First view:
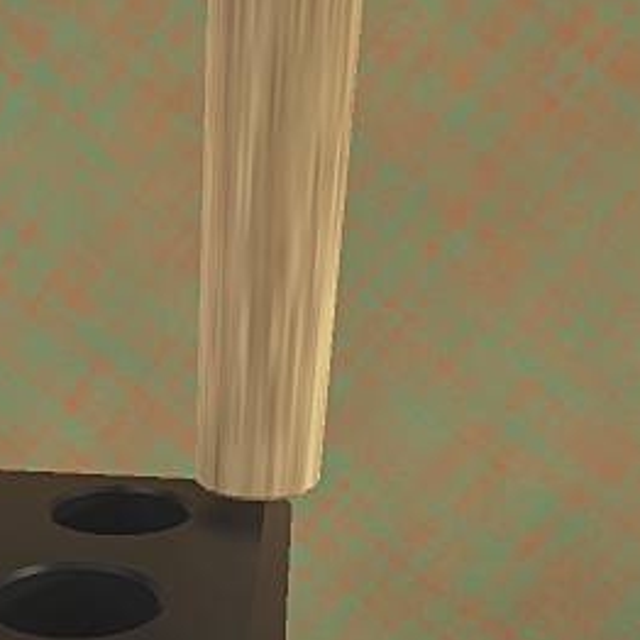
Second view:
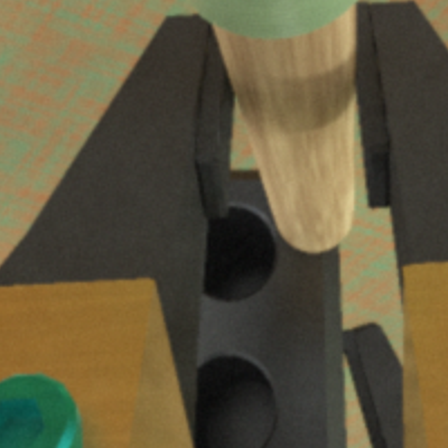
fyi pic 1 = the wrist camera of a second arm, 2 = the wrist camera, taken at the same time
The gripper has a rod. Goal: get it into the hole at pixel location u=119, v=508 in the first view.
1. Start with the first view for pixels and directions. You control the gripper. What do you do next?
Shift the rod 12.2 mm to the left and 3.5 mm toward the viewer. Then push it straight in.
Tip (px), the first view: [256, 481]
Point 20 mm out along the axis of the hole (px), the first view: [122, 279]
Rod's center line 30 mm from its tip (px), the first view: [277, 112]
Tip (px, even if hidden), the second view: [314, 212]
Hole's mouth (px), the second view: [230, 250]
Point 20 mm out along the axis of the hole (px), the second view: [214, 210]
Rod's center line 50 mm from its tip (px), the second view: [294, 78]
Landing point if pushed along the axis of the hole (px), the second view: [314, 215]
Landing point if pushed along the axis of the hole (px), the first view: [254, 499]

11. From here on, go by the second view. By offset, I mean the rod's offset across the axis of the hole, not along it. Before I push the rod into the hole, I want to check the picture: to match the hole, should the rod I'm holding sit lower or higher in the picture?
lower

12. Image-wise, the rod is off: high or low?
High
